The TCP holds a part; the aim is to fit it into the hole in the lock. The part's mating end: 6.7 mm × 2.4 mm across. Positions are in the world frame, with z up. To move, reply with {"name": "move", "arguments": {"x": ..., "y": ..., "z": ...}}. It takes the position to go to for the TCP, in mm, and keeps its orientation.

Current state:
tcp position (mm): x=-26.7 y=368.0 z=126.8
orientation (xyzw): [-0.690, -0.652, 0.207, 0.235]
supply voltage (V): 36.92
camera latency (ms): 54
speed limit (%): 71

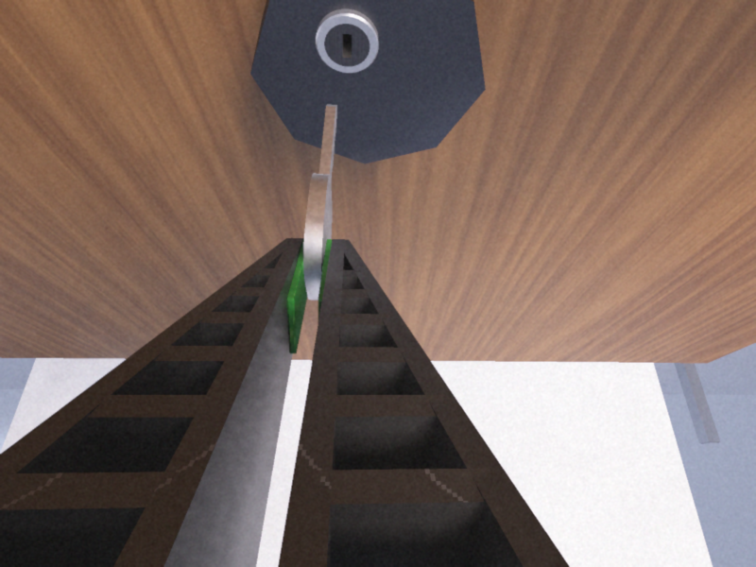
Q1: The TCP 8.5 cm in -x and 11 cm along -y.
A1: {"name": "move", "arguments": {"x": -111.7, "y": 258.0, "z": 126.8}}
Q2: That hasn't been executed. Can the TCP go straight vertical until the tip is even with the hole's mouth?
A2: {"name": "move", "arguments": {"x": -26.7, "y": 368.0, "z": 102.5}}
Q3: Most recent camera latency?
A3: 54 ms
